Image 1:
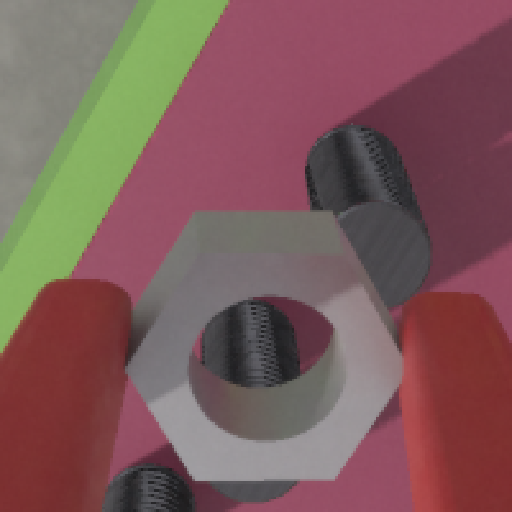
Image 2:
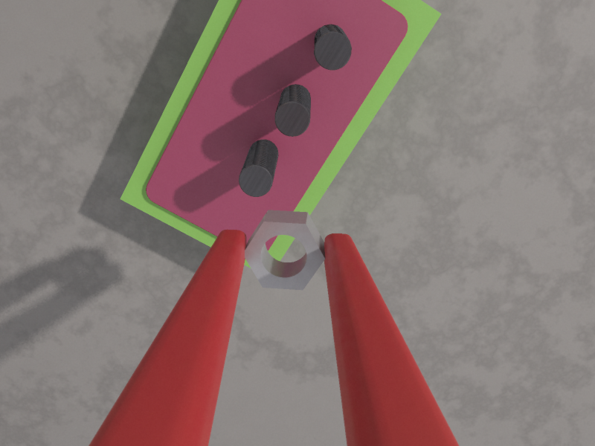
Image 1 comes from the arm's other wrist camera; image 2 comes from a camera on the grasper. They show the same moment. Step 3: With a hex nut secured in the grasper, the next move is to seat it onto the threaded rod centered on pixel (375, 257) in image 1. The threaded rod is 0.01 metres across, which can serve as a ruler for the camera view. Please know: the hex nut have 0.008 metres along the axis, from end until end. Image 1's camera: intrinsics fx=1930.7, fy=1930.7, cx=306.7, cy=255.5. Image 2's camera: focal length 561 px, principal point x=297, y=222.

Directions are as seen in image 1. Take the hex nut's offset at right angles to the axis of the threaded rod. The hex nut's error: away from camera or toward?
Toward the camera.

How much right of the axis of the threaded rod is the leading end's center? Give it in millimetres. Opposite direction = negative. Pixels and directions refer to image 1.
-9.4

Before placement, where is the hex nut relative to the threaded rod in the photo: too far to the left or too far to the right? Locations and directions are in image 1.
It's too far to the left.

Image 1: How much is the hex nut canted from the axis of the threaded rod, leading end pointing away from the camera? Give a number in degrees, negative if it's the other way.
-3.9
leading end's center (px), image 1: x=260, y=319
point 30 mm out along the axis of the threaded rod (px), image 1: x=408, y=383
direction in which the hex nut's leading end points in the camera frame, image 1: [-0.08, -0.35, 0.93]
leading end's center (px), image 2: x=287, y=242
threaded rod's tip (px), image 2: x=255, y=181
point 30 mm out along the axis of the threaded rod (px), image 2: x=242, y=222
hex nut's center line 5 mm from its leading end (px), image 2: x=285, y=250
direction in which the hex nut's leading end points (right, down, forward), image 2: [0.07, -0.33, 0.94]
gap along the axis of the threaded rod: 30.1 mm
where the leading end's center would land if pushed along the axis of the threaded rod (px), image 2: x=291, y=198
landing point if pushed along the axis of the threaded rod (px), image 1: x=253, y=203

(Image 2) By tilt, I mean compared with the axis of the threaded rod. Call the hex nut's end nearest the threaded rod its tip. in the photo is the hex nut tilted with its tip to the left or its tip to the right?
right

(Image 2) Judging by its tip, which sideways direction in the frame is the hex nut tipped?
Right

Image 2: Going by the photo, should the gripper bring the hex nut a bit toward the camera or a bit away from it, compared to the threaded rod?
A bit toward the camera, 2.7 mm.
